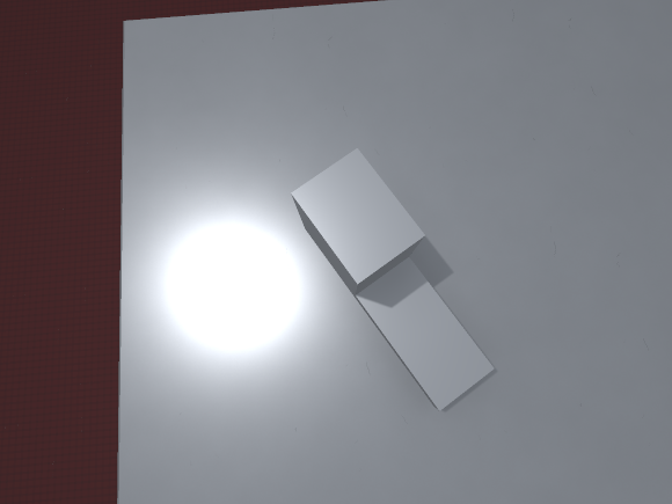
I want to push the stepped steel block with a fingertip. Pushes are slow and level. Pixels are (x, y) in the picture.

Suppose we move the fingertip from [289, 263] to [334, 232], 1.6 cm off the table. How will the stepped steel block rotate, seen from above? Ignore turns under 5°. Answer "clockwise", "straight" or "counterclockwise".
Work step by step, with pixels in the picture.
In the picture, it goes mostly right.
The center of mass is at [373, 257]. Projected to the push's height, it's at [371, 261].
The push's line passes above the center of mass.
Pushing right, above the center of mass, turns it clockwise.
Answer: clockwise
